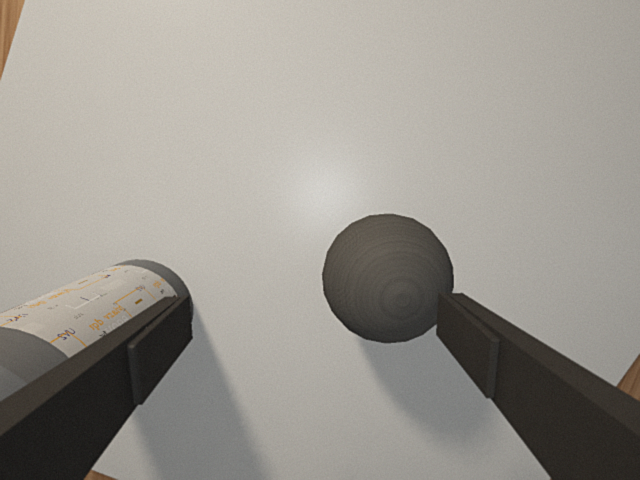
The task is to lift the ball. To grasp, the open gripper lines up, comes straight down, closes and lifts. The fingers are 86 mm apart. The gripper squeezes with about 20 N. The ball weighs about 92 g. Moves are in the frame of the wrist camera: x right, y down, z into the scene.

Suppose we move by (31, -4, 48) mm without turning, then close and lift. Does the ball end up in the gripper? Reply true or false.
true

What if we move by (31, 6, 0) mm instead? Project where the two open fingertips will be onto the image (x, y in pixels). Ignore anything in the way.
(279, 335) and (523, 331)

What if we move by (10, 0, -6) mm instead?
(214, 321) and (472, 317)

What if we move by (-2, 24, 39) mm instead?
(220, 349) and (403, 346)

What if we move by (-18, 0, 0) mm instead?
(138, 316) and (384, 313)

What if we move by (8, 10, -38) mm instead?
(161, 400) and (527, 394)

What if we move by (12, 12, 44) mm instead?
(251, 320) and (428, 317)

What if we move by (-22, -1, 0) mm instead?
(128, 314) and (374, 310)

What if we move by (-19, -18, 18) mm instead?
(161, 262) and (374, 260)
